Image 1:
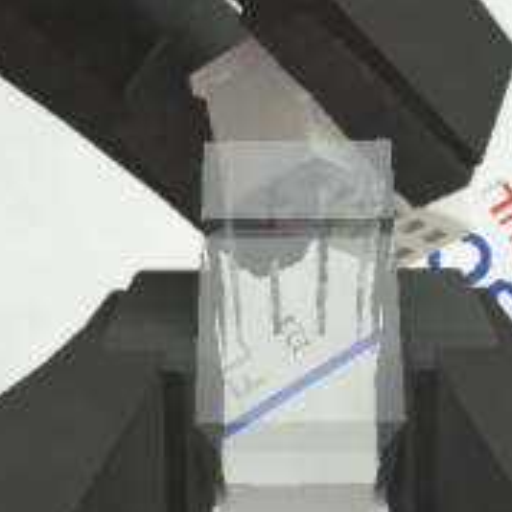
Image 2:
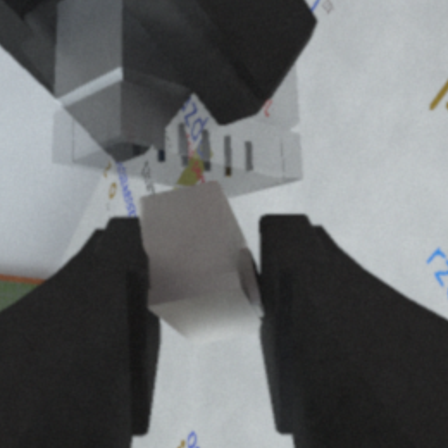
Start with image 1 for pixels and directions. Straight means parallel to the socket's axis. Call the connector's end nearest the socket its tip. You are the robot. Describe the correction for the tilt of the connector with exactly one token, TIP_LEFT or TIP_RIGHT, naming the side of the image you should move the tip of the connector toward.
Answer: TIP_LEFT
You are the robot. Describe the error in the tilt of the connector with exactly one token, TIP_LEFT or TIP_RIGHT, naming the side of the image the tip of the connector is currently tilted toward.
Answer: TIP_RIGHT
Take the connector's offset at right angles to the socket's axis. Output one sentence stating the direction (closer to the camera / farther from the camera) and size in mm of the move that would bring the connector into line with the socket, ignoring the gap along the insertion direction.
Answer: Move it 8.0 mm closer to the camera.
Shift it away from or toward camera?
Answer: Toward
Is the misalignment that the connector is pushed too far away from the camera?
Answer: Yes
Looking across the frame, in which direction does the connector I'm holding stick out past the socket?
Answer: To the right.
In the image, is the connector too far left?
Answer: No
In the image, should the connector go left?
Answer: Yes
